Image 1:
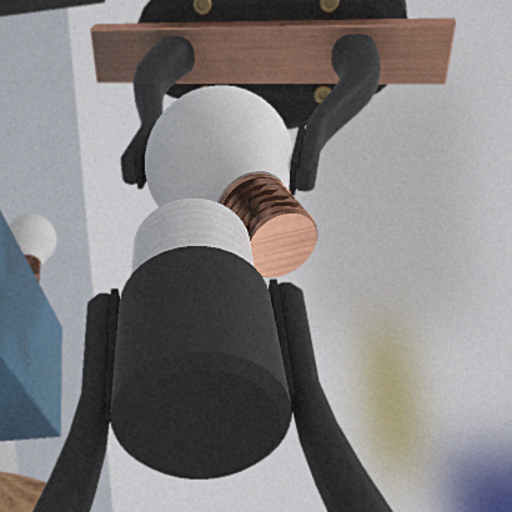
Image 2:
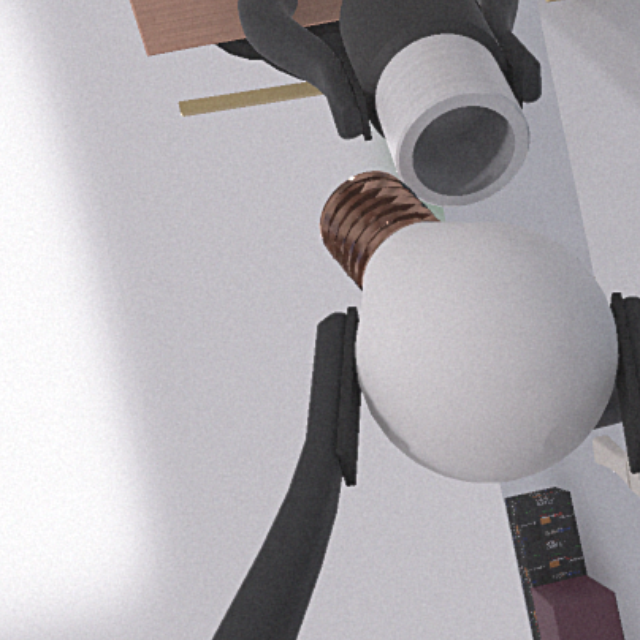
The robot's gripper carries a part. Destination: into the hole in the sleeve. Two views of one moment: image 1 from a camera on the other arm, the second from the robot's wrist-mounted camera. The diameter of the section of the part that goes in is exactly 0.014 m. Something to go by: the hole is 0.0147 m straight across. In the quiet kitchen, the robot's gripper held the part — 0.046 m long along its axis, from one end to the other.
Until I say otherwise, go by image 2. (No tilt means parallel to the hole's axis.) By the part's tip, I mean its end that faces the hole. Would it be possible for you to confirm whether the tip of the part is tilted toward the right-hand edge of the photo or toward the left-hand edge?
It is tilted toward the left-hand edge.
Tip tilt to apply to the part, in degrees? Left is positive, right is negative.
-17°
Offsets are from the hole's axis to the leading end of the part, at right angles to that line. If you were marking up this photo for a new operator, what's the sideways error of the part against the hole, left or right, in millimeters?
Left, 15.8 mm
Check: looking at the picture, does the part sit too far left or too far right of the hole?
Too far left
